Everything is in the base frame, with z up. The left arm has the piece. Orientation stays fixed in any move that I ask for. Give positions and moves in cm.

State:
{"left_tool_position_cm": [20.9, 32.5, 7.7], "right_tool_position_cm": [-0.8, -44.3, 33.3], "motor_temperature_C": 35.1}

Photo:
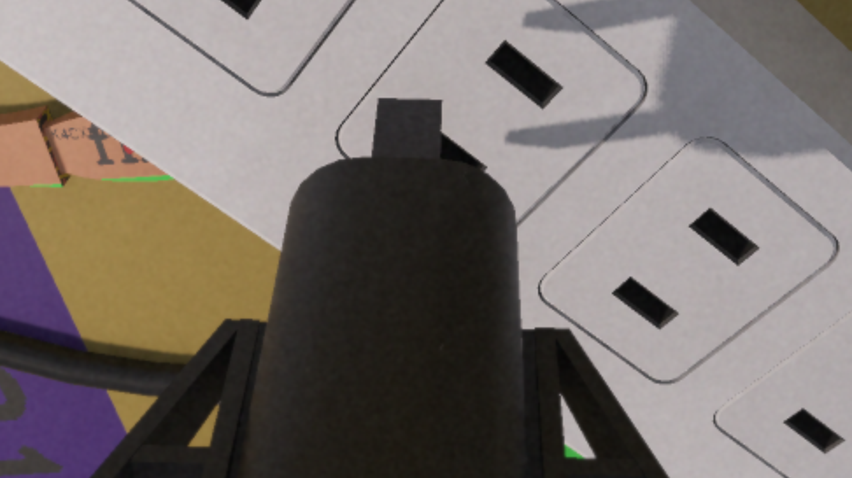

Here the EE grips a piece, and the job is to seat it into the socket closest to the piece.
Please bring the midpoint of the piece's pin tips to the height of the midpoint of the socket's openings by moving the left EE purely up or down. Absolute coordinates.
[20.9, 32.5, 6.6]

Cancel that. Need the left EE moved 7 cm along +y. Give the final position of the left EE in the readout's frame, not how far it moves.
[20.9, 39.5, 7.7]
